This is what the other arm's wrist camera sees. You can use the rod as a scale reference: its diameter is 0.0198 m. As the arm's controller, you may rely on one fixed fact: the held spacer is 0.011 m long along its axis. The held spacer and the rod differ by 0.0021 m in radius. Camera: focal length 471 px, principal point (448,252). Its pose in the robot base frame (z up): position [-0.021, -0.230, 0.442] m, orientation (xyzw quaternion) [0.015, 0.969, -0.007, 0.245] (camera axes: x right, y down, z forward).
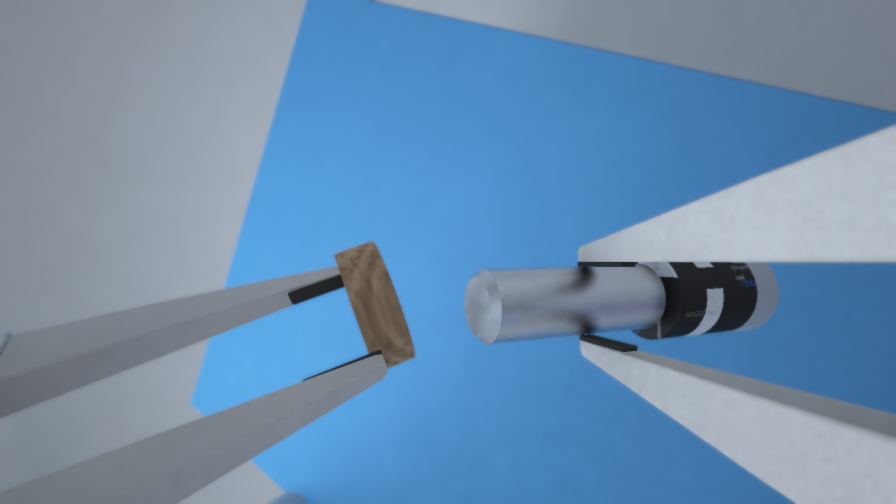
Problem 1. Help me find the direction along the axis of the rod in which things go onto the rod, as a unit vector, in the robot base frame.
[-0.64, 0.00, -0.77]
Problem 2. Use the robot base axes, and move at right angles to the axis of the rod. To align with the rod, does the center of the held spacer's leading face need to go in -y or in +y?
+y
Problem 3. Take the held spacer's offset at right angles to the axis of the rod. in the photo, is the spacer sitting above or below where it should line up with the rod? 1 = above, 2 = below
1
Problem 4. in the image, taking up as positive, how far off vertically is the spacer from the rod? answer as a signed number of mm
+3 mm
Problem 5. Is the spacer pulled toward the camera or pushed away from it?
pushed
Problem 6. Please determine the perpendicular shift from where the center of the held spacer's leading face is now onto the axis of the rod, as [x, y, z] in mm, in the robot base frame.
[-11.8, 2.1, 9.8]
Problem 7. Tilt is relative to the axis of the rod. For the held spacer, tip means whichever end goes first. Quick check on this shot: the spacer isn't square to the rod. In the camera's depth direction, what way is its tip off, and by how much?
Toward the camera, 11°
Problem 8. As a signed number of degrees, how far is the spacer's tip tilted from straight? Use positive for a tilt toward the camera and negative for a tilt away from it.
+11°
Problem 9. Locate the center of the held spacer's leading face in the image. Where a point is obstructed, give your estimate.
(393,299)
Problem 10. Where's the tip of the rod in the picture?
(476,306)
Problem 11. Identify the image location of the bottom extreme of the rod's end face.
(478,337)
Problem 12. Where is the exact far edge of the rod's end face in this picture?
(464,307)
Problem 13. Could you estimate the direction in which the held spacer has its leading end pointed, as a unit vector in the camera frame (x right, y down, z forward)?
[0.92, -0.33, 0.21]
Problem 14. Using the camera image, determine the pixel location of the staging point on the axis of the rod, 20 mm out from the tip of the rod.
(403,311)
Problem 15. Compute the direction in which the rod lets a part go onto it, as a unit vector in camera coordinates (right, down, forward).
[0.93, -0.02, 0.37]
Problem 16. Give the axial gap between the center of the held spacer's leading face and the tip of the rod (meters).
0.018
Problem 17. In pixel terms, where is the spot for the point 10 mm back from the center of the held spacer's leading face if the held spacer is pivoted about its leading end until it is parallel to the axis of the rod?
(357,301)
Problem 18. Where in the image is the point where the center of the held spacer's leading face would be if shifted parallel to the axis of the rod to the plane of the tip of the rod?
(454,295)
